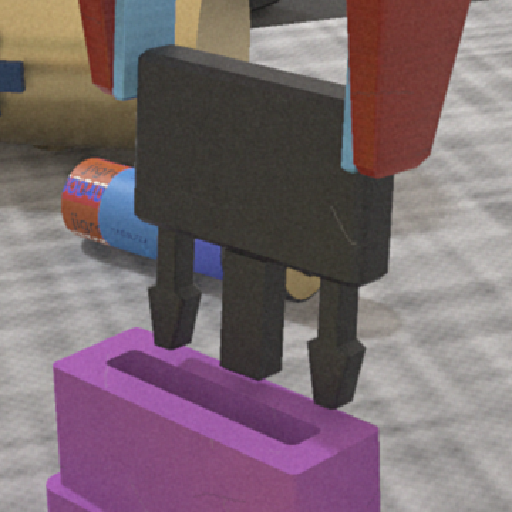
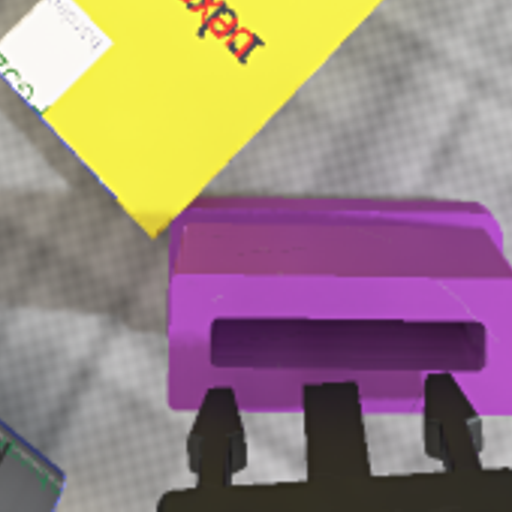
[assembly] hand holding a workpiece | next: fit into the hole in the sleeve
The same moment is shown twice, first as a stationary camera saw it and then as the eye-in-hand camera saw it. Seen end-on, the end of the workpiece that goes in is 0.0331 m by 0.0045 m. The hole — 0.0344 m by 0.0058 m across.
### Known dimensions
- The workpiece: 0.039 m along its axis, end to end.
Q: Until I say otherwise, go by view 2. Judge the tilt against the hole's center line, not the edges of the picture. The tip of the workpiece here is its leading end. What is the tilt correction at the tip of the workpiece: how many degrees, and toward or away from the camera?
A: 6° away from the camera
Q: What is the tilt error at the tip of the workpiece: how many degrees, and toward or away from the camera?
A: 6° toward the camera
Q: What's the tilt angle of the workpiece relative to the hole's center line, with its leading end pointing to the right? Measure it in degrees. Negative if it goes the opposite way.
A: 1
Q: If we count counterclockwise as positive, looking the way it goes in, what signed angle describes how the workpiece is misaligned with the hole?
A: 5°
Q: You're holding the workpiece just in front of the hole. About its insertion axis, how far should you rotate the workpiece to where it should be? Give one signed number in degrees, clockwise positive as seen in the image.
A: +5°
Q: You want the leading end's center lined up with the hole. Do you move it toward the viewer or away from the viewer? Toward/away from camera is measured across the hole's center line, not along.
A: Toward
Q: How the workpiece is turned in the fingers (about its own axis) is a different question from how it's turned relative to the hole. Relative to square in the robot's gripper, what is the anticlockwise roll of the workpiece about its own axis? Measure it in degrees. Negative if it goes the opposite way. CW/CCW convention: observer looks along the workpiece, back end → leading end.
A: 5
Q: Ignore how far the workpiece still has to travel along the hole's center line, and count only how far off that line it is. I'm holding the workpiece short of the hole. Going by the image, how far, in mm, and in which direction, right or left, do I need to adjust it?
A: 3.2 mm, right
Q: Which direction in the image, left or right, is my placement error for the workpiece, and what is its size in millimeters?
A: Left, 3.2 mm
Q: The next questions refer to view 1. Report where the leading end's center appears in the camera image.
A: (250, 371)
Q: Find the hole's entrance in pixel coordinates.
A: (209, 395)
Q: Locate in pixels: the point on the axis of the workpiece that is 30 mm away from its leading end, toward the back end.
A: (260, 145)
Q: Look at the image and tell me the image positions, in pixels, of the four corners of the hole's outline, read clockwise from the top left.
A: (101, 362), (134, 348), (325, 430), (292, 447)
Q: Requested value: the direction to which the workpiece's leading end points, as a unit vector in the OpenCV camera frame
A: [-0.03, 0.97, 0.26]
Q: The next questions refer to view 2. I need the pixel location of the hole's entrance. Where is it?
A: (348, 344)
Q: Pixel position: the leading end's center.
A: (330, 399)
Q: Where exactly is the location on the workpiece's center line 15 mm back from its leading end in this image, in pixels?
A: (340, 496)
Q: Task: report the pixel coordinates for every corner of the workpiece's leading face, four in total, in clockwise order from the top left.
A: (205, 388), (452, 371), (454, 409), (208, 426)
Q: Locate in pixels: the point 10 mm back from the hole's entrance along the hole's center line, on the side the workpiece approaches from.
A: (356, 388)
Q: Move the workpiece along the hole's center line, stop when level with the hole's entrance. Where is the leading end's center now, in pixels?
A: (329, 389)
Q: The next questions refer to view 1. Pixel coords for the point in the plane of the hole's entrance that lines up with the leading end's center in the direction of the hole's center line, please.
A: (250, 386)
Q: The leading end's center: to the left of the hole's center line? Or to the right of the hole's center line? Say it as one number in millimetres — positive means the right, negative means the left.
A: 5.3
